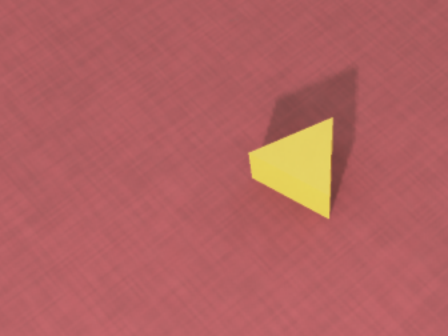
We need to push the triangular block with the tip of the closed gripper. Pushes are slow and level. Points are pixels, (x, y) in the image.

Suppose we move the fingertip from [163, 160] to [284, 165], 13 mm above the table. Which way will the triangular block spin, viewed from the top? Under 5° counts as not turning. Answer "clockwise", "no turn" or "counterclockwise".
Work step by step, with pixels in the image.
In the image, it goes mostly right.
The center of mass is at [304, 167].
The push's line passes through the center of mass.
Pushing right, through the center of mass, slides it with almost no turn.
Answer: no turn
